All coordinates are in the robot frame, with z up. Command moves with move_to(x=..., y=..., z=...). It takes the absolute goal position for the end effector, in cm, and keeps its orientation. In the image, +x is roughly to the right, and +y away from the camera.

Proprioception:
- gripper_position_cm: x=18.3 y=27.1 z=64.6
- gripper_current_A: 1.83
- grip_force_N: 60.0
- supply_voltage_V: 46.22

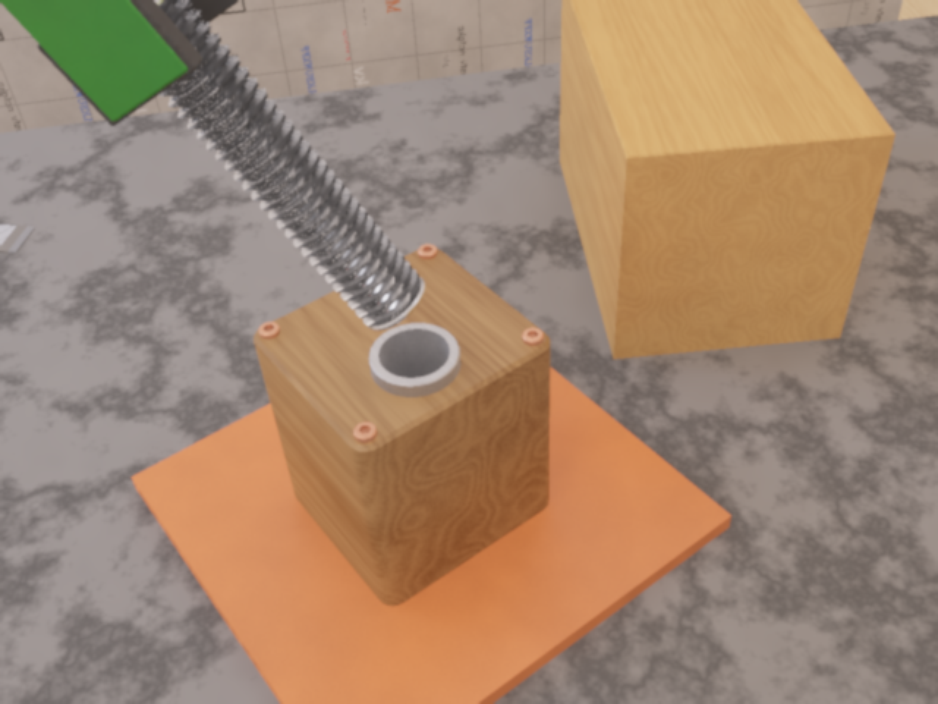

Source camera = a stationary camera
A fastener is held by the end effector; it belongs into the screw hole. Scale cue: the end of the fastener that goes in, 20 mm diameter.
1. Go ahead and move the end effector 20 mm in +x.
move_to(x=20.3, y=27.1, z=64.6)

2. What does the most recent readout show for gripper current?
1.83 A
